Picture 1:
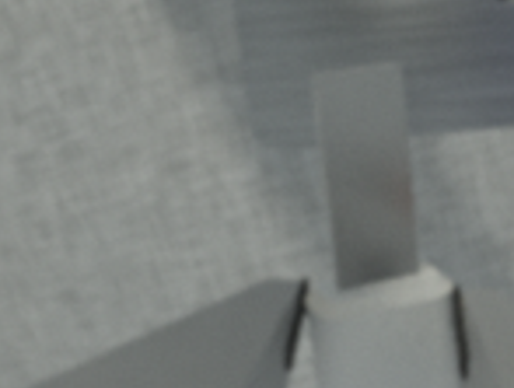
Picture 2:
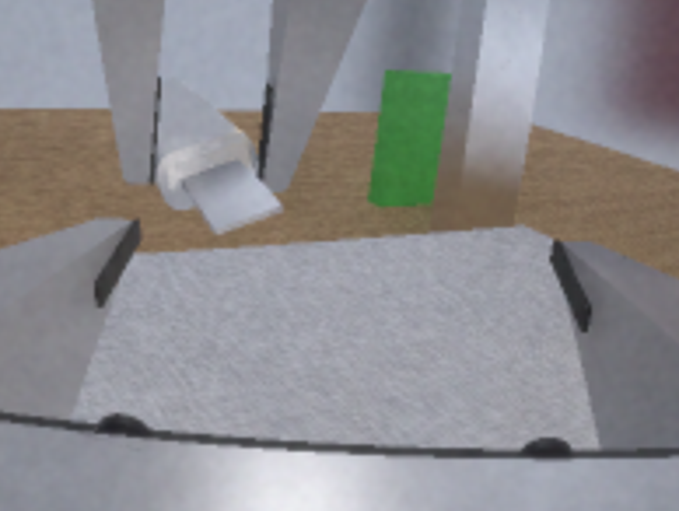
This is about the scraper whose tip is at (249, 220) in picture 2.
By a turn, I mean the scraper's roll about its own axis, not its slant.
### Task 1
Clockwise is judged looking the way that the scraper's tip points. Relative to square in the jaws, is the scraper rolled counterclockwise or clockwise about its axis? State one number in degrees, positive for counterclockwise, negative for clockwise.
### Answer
-21.4
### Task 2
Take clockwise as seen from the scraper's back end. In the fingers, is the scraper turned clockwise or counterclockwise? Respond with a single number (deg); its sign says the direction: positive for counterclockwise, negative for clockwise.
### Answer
-21.4
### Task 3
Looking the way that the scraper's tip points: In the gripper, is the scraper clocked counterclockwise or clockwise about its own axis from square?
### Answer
Clockwise
